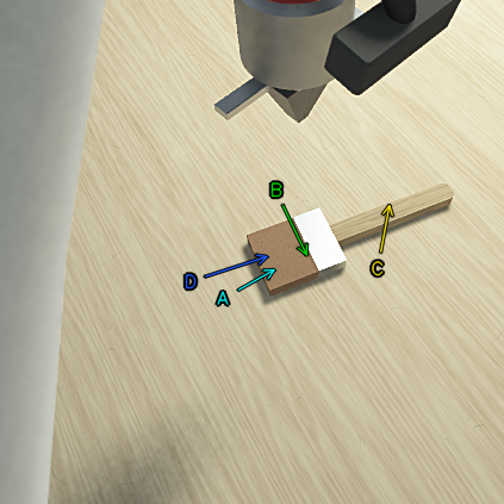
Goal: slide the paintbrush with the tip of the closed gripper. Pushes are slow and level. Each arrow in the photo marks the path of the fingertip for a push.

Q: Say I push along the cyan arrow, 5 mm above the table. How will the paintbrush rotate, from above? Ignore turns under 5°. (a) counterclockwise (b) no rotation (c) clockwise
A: b
